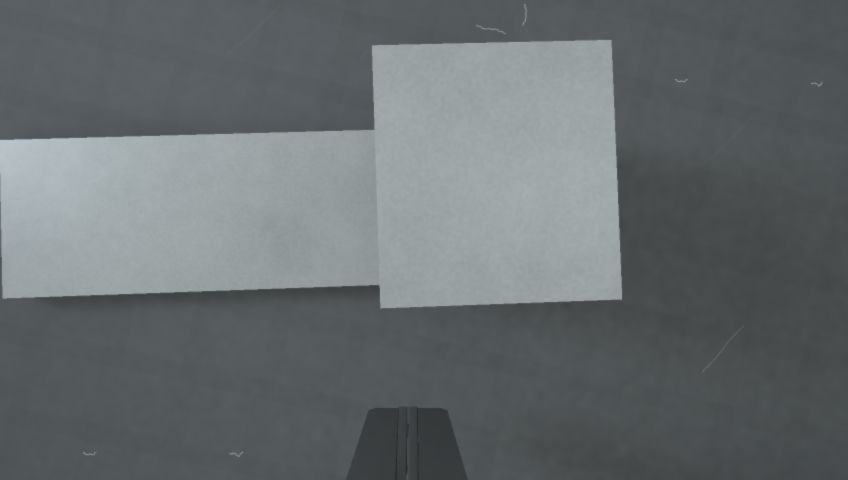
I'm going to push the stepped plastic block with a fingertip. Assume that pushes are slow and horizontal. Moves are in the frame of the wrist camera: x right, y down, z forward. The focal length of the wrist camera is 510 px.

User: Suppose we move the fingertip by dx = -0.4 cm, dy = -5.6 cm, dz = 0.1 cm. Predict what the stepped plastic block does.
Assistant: It slides along with almost no turn.

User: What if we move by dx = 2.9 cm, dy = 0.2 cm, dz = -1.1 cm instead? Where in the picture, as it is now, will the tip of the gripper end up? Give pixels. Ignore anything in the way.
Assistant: (534, 446)

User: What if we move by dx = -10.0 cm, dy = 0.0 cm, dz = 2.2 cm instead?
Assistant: (66, 392)

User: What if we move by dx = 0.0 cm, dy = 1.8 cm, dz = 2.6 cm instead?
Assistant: (410, 447)

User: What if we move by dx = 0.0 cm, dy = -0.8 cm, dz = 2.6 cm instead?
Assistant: (410, 362)

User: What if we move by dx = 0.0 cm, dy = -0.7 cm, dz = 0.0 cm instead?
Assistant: (407, 390)
